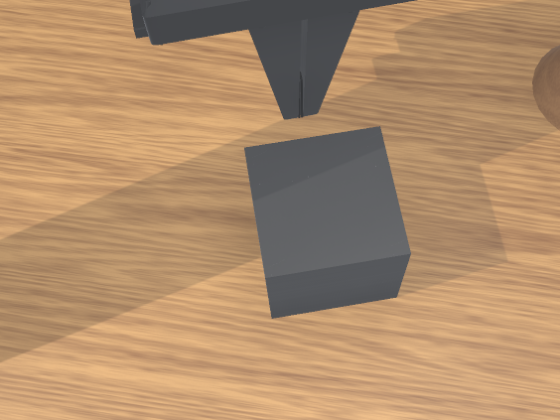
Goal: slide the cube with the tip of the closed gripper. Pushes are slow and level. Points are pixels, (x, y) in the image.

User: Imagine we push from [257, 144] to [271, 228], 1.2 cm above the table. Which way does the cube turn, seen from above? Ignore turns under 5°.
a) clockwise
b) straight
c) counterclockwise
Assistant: c
